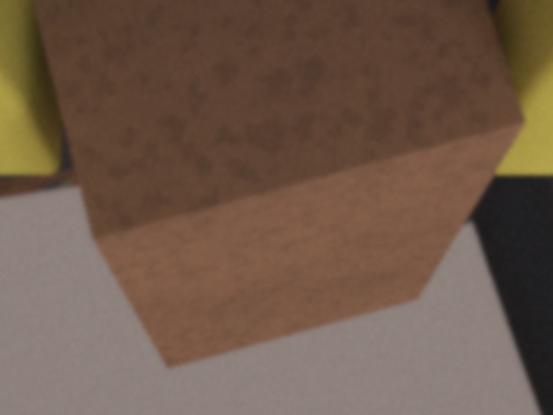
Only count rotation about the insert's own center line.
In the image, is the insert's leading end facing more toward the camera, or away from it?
Away
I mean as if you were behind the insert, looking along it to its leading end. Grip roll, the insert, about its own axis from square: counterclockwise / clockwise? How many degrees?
Counterclockwise, 16 degrees
